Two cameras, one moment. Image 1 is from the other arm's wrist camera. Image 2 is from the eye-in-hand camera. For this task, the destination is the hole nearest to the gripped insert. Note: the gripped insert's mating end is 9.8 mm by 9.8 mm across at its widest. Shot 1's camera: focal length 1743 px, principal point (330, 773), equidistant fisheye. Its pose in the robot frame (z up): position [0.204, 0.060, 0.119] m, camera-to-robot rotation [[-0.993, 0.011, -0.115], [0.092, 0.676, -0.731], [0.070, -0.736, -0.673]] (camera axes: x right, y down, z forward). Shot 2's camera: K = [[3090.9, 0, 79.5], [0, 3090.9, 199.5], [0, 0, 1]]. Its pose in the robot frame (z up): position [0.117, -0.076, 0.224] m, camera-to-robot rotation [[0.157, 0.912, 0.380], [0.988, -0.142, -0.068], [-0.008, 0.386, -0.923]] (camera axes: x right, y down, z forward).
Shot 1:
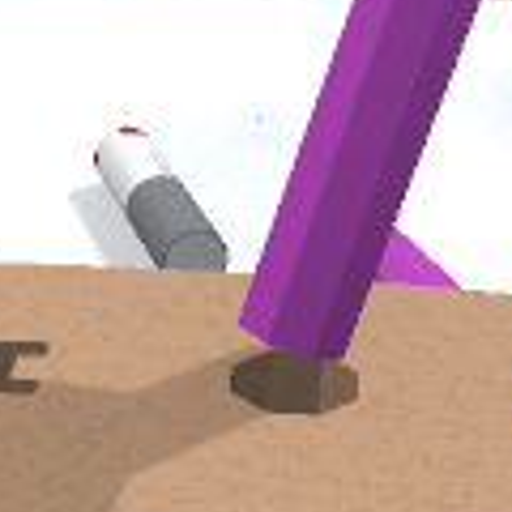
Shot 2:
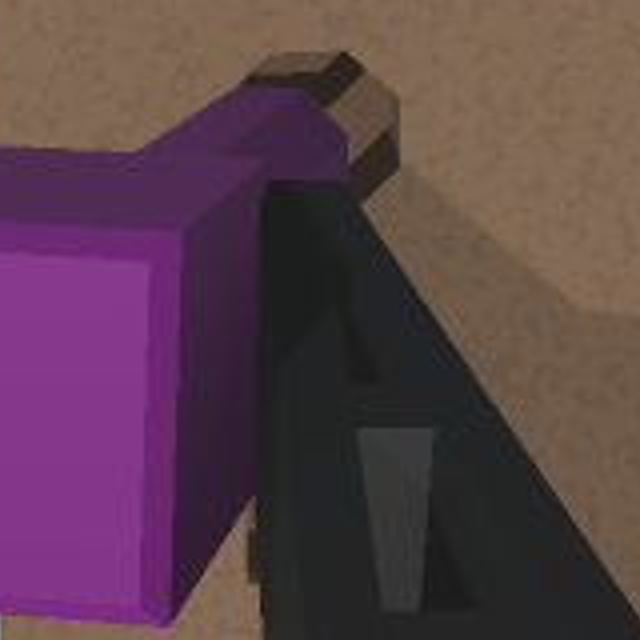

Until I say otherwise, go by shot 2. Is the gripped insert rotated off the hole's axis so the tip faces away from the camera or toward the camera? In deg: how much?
away, 17 degrees
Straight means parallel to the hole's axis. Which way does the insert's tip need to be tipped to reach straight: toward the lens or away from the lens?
Toward the lens, by 17°.
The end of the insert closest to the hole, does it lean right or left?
It leans right.
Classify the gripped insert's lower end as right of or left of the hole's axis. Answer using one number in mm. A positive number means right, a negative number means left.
-2.8
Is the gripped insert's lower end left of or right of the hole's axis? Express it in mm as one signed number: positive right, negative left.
-2.8
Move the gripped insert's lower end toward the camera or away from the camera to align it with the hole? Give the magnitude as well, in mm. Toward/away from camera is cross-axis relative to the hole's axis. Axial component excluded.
toward, 0.2 mm
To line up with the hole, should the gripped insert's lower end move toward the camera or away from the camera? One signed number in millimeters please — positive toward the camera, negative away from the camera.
0.2
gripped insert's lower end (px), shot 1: (291, 335)
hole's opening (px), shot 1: (294, 381)
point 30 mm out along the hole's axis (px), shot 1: (317, 63)
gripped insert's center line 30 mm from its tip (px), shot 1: (408, 21)
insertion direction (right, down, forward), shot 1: [-0.07, 0.74, 0.67]
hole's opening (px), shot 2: (309, 136)
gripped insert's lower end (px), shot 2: (268, 165)
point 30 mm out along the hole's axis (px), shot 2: (342, 339)
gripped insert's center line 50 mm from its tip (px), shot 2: (121, 294)
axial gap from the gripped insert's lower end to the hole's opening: 3.2 mm
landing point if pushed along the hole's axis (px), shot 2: (266, 146)
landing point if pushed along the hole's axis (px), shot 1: (289, 366)
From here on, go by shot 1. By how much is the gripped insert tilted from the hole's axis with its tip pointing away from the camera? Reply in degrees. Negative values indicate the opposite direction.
-10
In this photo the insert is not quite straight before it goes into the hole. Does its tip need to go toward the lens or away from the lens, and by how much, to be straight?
Away from the lens, 10°
